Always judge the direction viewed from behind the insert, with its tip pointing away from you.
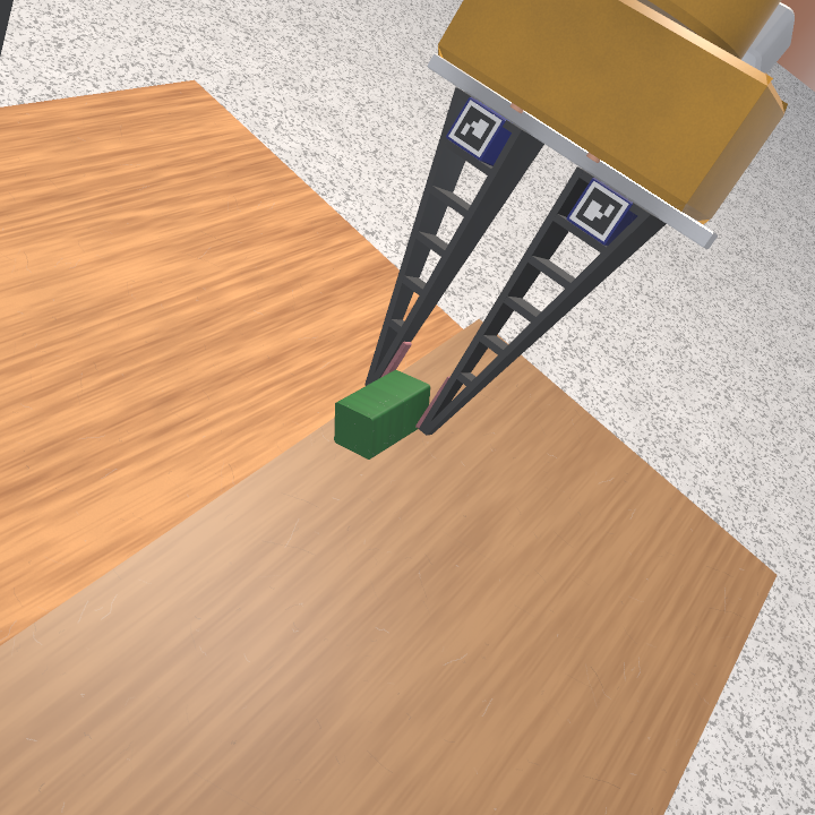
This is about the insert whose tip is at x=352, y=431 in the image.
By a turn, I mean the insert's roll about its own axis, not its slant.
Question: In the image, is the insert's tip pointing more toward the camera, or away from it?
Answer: toward
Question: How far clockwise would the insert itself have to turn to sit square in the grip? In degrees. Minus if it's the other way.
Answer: -17
